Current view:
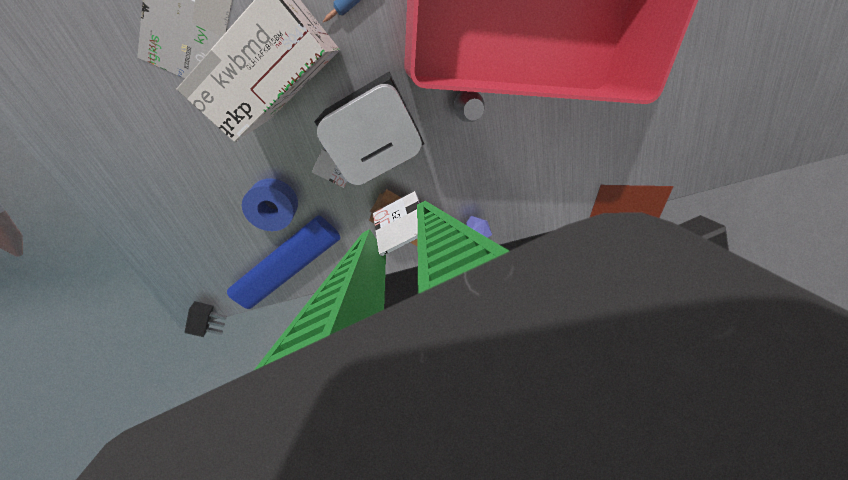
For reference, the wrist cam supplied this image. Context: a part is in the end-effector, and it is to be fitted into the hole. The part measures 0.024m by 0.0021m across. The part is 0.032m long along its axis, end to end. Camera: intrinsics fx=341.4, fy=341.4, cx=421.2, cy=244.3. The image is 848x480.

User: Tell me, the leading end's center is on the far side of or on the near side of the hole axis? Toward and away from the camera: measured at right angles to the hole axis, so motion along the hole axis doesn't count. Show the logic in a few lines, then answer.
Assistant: Leading end at (394, 203), hole at (376, 152)
Gap along the axis ≈ 81.2 mm
Pushed straight in, it lands at (391, 157)
Its miss has a component of 5.2 px to the far side
Scale that way ≈ 1.41 px/mm
Offset = 5.2 / 1.41 = 3.7 mm
Final answer: far side
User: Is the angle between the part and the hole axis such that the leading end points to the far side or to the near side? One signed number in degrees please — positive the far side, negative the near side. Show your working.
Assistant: If it were straight, the part would be seen about 23° from end-on
It's seen about 33° from end-on
Its back end leans 33 - 23 = 10° to the far side, so its leading end points to the near side
Final answer: -10
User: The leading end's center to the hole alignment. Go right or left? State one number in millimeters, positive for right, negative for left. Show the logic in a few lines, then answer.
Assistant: Leading end at (394, 203), hole at (376, 152)
Gap along the axis ≈ 81.2 mm
Pushed straight in, it lands at (391, 157)
Its miss has a component of 14.2 px right
Scale that way ≈ 1.43 px/mm
Offset = 14.2 / 1.43 = 9.9 mm
Final answer: -9.9
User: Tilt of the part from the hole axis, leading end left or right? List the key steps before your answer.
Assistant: Leading end at (394, 203)
30 mm back along its center line: (403, 240)
If it were straight, that would be at (396, 231)
The difference has a component of 6.8 px right
At about 2.3 px/mm, that's 6.8 / 2.3 = 3.0 mm
Its back end leans asin(3.0 / 30) = 6° that way, so its leading end points left
Final answer: left
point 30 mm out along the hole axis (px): (376, 165)
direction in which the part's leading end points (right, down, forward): [-0.19, -0.63, 0.75]
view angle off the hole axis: 15 degrees
